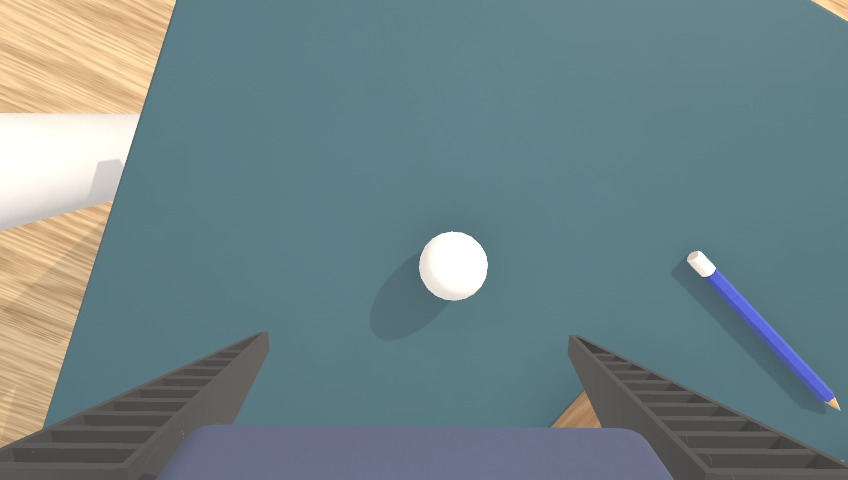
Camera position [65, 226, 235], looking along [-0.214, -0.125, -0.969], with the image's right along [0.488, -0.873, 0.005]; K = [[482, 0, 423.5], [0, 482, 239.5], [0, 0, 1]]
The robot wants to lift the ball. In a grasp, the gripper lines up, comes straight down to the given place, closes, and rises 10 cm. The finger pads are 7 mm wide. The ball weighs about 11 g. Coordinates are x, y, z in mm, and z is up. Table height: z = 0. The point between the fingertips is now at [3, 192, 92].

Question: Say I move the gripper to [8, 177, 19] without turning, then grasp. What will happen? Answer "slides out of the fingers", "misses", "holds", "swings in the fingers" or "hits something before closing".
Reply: holds

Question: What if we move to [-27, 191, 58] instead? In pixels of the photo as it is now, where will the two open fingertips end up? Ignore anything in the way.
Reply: [265, 363] and [504, 365]

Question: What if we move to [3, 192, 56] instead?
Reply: [296, 299] and [541, 302]

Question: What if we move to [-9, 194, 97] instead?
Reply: [243, 376] and [548, 379]

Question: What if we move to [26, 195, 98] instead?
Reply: [285, 284] and [607, 288]
